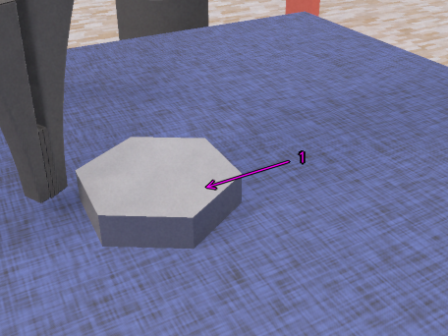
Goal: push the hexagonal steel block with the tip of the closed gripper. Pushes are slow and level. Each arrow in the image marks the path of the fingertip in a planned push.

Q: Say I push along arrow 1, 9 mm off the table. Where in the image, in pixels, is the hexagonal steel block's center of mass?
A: (159, 186)

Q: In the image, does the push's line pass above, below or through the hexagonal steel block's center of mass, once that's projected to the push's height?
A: Below it

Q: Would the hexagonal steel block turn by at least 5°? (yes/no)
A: yes
